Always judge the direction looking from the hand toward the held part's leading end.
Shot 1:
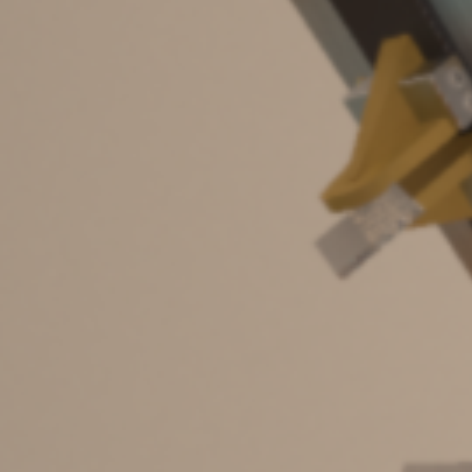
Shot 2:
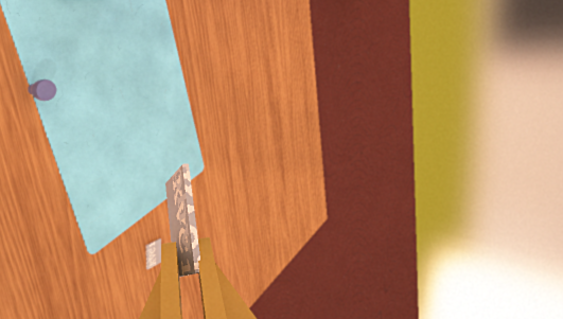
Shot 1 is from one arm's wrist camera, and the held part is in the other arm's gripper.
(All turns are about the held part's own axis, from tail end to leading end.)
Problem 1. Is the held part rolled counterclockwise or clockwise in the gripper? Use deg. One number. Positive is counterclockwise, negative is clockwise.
-16

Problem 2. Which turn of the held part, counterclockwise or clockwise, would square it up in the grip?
Counterclockwise
